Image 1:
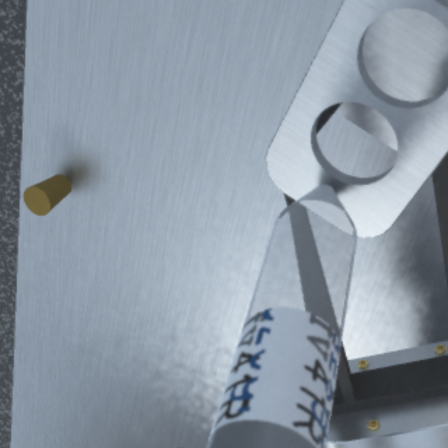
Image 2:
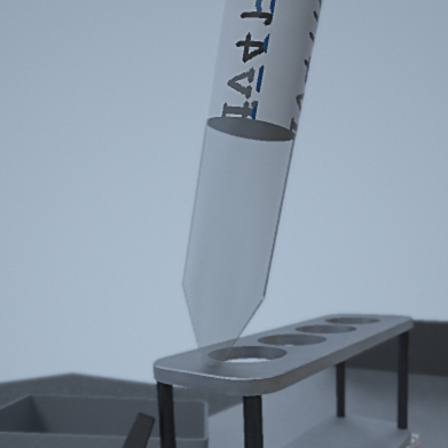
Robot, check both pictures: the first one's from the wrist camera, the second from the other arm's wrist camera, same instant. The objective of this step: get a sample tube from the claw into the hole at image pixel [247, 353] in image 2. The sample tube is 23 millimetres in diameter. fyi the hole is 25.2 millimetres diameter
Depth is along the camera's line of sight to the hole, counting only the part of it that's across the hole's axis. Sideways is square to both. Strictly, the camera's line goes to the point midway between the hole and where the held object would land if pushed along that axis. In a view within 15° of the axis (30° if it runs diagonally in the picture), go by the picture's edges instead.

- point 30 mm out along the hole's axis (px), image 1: (314, 199)
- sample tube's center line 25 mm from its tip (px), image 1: (312, 244)
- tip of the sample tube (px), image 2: (211, 362)
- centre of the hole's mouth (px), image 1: (353, 145)
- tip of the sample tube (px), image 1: (324, 192)
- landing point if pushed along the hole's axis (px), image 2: (211, 364)
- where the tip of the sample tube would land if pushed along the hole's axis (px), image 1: (325, 191)
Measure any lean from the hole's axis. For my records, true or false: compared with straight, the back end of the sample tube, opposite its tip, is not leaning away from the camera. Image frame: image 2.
True
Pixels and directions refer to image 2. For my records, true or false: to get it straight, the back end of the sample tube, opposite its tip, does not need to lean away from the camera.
False
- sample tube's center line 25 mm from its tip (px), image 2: (225, 275)
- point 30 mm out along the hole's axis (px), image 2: (243, 257)
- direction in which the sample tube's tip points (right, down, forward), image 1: [0.20, -0.65, 0.73]
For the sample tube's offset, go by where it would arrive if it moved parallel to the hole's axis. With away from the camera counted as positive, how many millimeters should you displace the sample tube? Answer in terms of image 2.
15 mm
